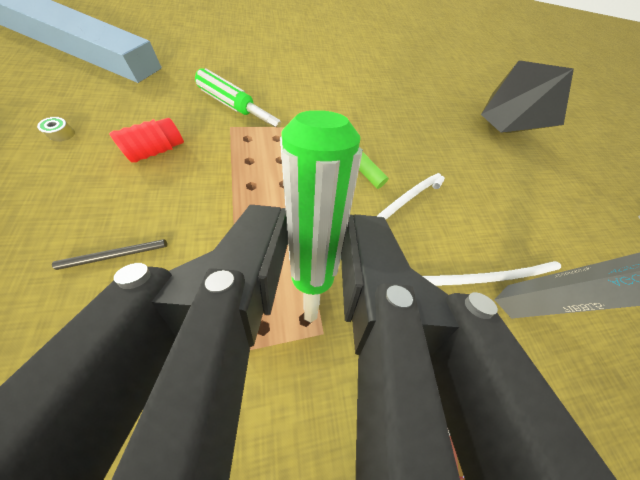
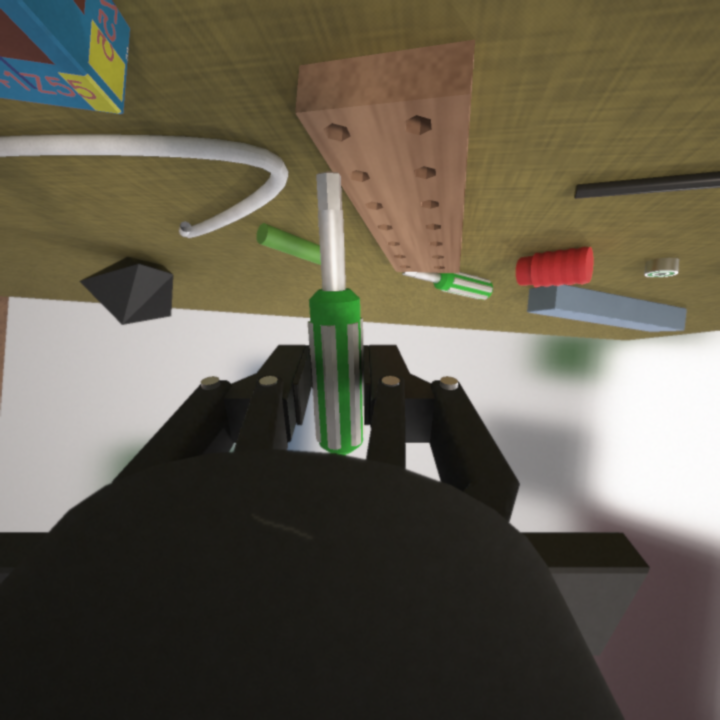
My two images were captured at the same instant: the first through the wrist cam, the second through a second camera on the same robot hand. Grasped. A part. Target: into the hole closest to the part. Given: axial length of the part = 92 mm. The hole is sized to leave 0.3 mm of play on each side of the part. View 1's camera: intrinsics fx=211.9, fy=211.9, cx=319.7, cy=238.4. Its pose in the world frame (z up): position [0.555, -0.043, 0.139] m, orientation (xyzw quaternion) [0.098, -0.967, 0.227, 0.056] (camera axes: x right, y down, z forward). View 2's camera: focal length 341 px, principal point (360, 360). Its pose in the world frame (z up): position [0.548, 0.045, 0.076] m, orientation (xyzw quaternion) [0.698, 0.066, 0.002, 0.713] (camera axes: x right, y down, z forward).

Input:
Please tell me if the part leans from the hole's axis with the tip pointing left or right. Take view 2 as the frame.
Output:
Left

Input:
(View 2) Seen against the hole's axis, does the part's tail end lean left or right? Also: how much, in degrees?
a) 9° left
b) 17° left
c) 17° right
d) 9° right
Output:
d

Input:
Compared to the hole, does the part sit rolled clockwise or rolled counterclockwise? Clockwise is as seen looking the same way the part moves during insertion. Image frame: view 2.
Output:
Clockwise

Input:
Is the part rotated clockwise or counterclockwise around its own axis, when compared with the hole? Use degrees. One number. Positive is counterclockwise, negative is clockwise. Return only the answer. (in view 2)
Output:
-10

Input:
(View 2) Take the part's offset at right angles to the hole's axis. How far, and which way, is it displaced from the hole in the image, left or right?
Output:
1.4 mm left

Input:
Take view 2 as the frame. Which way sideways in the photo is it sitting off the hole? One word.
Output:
left

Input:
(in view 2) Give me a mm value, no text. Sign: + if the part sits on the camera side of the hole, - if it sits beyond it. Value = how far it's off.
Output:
-1.3

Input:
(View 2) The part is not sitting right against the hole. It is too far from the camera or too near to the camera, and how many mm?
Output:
Too far from the camera, by 1.3 mm.

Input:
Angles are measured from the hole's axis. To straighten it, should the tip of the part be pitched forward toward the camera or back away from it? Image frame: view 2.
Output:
The tip should be pitched back away from the camera.
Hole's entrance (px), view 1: (305, 319)
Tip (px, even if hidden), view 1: (310, 315)
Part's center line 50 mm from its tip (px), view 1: (314, 253)
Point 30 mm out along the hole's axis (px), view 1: (311, 313)
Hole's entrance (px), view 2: (337, 132)
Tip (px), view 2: (328, 173)
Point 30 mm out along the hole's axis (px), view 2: (327, 236)
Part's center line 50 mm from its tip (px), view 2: (336, 339)
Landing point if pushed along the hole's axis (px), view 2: (332, 134)
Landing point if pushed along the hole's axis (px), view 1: (308, 317)

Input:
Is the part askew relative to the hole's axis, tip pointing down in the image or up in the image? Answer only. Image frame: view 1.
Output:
Down

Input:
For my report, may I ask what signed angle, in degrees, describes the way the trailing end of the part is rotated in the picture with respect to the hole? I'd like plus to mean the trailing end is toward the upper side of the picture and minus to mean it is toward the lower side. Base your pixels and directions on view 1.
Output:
+18°
